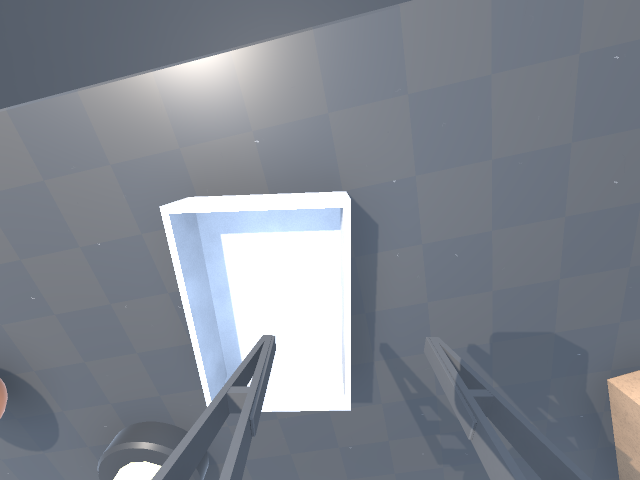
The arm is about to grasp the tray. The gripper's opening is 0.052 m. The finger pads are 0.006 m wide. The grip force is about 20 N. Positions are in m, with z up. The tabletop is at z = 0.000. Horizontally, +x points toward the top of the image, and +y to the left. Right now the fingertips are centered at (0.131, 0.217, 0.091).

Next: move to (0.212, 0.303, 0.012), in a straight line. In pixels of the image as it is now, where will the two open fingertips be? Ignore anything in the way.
(134, 118) and (229, 118)

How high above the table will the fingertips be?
0.012 m

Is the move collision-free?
Yes.

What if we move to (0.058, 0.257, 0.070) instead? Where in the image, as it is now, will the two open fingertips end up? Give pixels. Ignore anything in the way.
(213, 431) and (313, 432)

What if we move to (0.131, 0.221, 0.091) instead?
(264, 342) and (413, 343)

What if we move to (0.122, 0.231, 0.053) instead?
(262, 303) and (366, 304)

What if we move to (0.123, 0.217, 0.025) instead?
(295, 276) and (381, 276)

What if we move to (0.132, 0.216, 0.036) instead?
(294, 270) and (389, 271)

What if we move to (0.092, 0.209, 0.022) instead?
(309, 318) and (389, 319)

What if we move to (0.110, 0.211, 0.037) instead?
(303, 306) and (394, 307)

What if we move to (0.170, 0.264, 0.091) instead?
(112, 233) and (283, 235)
